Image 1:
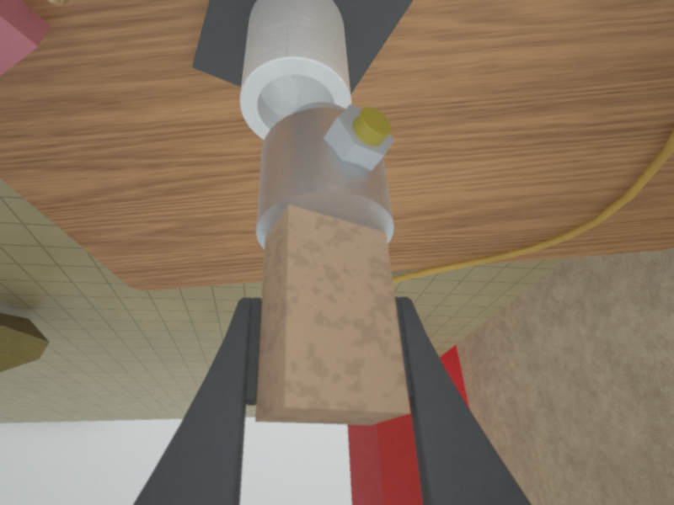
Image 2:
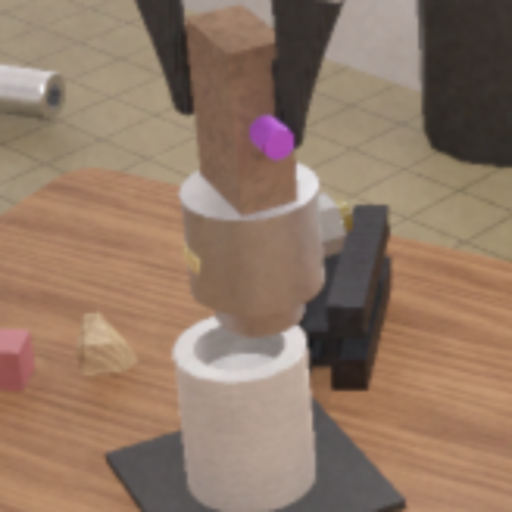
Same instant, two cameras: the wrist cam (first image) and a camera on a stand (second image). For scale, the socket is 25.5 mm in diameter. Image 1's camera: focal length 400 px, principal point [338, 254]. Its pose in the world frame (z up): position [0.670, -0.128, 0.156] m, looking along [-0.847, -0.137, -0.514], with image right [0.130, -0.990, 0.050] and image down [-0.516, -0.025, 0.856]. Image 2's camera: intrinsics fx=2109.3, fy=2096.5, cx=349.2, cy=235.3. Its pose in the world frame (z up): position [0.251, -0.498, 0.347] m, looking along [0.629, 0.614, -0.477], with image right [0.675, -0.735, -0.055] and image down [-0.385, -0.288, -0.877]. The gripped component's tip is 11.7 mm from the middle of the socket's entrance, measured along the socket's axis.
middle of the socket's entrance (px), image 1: [296, 109]
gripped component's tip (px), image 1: [321, 132]
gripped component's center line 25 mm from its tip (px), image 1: [323, 194]
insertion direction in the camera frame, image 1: [-0.05, -0.86, 0.51]
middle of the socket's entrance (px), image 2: [239, 345]
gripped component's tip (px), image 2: [260, 315]
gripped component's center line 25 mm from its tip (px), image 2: [253, 234]
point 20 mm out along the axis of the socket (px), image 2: [233, 282]
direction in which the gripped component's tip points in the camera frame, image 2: [0.05, 0.88, 0.48]
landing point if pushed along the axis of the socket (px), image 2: [263, 352]
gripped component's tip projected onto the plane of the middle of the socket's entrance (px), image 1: [320, 107]
